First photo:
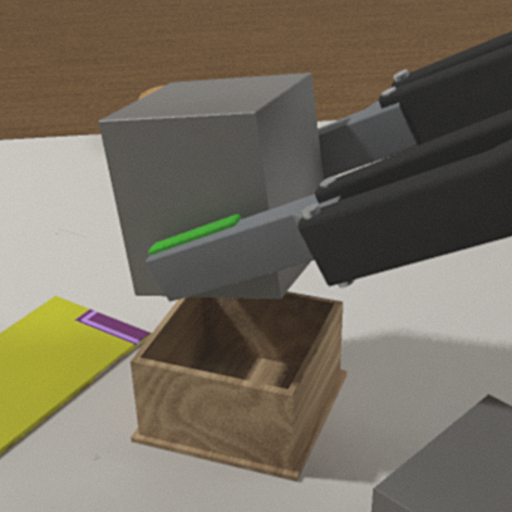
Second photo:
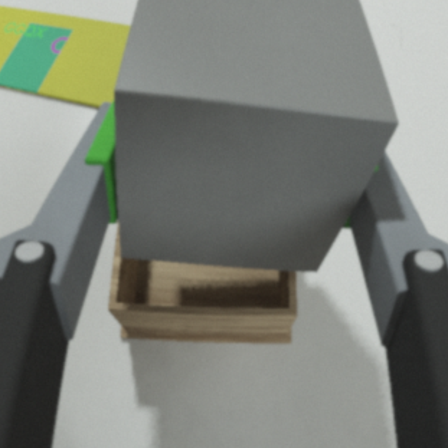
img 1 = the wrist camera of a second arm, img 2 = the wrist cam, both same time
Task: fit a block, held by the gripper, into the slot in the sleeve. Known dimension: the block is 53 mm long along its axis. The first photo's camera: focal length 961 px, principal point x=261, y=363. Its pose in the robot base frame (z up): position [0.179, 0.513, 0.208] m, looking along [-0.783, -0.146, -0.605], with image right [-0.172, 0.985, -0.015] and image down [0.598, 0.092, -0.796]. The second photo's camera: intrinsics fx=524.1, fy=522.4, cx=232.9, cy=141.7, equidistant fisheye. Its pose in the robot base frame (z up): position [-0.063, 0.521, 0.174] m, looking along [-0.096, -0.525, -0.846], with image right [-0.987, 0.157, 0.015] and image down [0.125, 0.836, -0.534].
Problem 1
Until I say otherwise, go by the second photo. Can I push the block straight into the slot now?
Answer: No. Swing the block's back end 8.1° left and 9.6° to the near side, pivoting on its leading end. Move the block 5.1 mm left and 2.6 mm to the near side. Then slide it straight in.
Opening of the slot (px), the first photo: x=240, y=329
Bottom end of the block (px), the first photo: x=235, y=267
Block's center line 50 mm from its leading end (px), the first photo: x=210, y=105
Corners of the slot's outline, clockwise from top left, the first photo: x=200, y=278, x=335, y=303, x=288, y=389, x=139, y=357
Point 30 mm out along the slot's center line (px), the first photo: x=238, y=247
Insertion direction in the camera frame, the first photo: [0.01, 0.80, 0.60]
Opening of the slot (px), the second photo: x=205, y=227
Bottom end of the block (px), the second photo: x=222, y=188
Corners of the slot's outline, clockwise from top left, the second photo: x=133, y=154, x=285, y=158, x=289, y=308, x=115, y=302
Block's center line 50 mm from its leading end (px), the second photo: x=255, y=32
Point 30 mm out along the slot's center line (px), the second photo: x=201, y=179
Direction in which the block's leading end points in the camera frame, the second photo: [-0.15, 0.67, 0.73]
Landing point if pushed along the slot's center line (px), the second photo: x=222, y=218
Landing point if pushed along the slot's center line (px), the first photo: x=237, y=319
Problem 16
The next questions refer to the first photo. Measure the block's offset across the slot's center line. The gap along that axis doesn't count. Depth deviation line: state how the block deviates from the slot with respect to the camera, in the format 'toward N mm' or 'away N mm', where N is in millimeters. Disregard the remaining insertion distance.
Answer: away 5.6 mm
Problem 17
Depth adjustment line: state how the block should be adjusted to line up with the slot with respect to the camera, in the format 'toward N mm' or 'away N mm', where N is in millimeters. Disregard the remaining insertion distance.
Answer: toward 5.6 mm
